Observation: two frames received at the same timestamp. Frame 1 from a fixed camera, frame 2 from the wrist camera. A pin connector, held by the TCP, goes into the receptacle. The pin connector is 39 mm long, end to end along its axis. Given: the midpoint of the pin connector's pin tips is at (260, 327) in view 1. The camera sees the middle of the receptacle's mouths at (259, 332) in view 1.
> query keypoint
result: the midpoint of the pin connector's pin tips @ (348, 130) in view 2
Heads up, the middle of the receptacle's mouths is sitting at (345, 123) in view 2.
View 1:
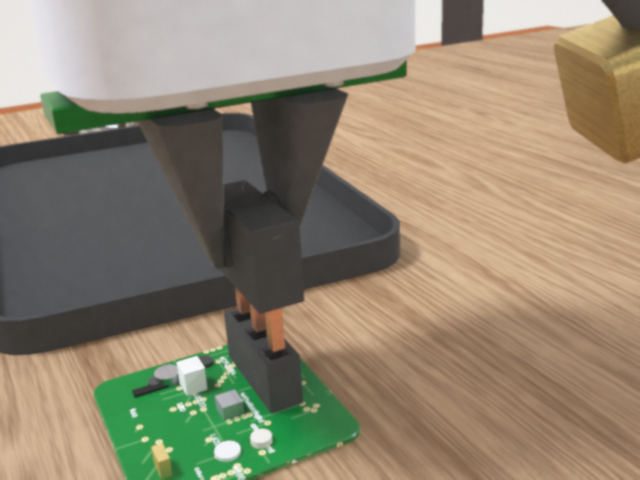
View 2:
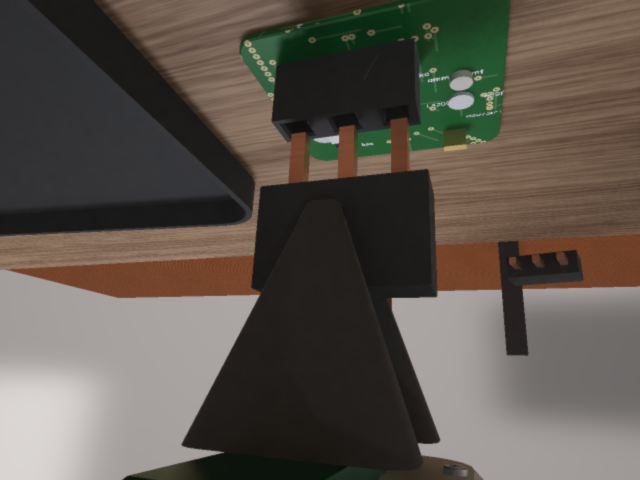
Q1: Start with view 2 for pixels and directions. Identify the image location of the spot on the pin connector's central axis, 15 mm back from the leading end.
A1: (347, 188)
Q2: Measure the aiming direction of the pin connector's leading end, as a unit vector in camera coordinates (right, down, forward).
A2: [0.05, -0.95, 0.30]
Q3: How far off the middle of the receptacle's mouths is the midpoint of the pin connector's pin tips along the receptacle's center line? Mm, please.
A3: 2.0 mm
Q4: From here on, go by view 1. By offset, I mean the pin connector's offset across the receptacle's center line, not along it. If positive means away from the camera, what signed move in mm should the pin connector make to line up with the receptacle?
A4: +0.9 mm
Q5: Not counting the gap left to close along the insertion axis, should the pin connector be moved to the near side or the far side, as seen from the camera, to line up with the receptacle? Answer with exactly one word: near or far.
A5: far
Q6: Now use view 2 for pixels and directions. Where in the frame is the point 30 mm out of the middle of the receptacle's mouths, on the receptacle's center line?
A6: (341, 243)
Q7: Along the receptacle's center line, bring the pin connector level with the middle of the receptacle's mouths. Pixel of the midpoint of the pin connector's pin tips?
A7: (349, 122)
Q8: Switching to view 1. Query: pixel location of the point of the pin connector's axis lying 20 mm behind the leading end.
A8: (254, 266)
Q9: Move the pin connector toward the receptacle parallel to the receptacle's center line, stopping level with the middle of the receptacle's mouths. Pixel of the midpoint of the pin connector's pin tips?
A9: (260, 333)
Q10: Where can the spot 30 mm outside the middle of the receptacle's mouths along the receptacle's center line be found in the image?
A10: (250, 239)
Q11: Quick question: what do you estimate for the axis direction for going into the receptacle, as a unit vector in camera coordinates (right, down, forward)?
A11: [0.05, 0.91, 0.41]
